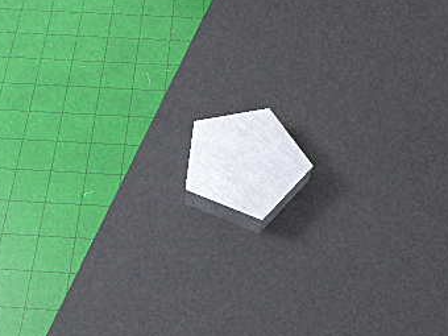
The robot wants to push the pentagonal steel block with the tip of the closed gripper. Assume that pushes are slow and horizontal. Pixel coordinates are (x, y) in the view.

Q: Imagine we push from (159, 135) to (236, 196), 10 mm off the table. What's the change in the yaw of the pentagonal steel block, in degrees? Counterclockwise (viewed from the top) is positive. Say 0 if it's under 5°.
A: 32
